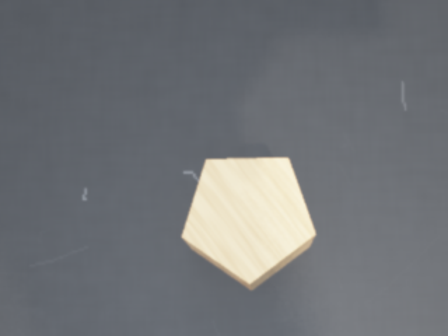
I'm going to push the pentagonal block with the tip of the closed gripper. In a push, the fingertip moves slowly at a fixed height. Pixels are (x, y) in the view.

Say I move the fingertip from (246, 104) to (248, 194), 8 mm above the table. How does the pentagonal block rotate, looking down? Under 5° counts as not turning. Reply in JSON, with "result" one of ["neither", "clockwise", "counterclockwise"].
{"result": "neither"}

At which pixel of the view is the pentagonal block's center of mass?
(249, 222)

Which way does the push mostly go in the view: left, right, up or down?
down
